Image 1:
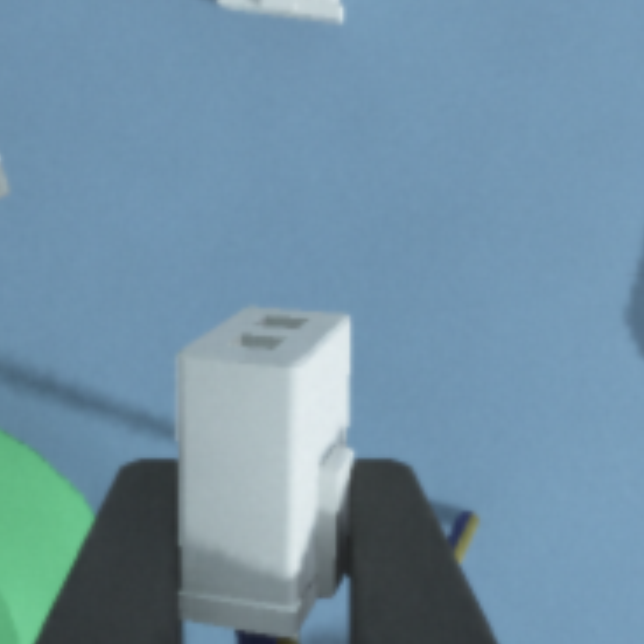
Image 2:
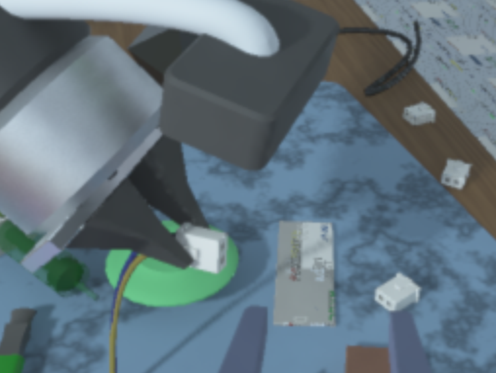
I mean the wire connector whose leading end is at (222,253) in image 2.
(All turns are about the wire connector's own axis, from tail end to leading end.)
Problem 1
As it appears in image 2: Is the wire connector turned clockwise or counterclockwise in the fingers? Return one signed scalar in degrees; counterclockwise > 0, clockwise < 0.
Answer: -17.0
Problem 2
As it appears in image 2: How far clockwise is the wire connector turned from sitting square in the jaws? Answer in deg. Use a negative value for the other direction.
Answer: 17.0
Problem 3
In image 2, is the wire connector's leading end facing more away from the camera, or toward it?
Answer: toward
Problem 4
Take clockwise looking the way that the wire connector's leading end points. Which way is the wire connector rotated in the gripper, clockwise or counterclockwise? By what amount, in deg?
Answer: counterclockwise, 17.0°
